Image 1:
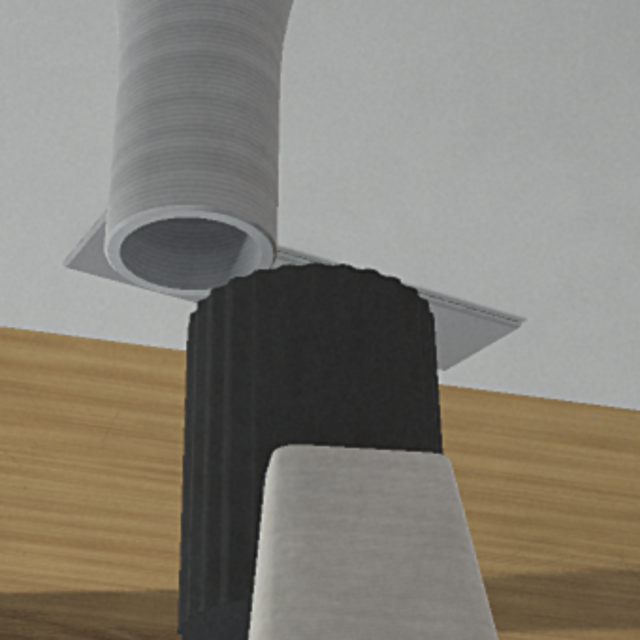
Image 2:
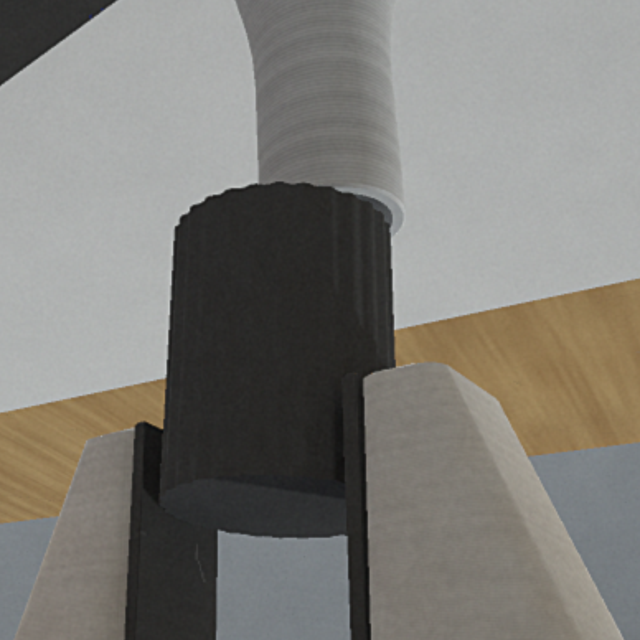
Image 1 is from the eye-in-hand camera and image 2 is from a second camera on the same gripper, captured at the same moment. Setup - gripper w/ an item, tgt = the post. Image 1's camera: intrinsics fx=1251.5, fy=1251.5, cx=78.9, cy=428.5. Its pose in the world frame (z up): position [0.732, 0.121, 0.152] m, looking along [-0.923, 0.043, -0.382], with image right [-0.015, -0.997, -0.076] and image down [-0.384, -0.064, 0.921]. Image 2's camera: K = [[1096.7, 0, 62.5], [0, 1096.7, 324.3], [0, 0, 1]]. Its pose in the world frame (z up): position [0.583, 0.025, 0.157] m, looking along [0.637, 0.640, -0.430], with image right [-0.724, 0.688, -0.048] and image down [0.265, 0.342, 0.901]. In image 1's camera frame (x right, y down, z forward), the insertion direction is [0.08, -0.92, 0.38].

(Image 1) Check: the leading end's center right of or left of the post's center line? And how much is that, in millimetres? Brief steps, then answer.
Leading end at [308, 328], post at [189, 255]
Gap along the axis ≈ 6.6 mm
Pushed straight on, it lands at [309, 263]
Its miss has a component of 119.4 px right
Scale that way ≈ 11.34 px/mm
Offset = 119.4 / 11.34 = 10.5 mm
So: right, 10.5 mm

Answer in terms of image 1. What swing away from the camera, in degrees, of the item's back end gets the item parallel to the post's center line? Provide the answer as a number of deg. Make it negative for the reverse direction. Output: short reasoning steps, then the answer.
If it were straight, the item would be seen about 63° from end-on
It's seen about 60° from end-on
Its back end leans 63 - 60 = 3° toward the camera, so its leading end points away from the camera
So: 3
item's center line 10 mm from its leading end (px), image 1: [310, 433]
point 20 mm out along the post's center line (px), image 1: [179, 464]
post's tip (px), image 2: [332, 224]
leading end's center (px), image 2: [280, 238]
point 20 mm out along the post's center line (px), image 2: [343, 396]
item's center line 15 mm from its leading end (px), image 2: [278, 378]
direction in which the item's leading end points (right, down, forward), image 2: [0.09, -0.91, 0.41]
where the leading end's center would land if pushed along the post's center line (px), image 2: [277, 182]
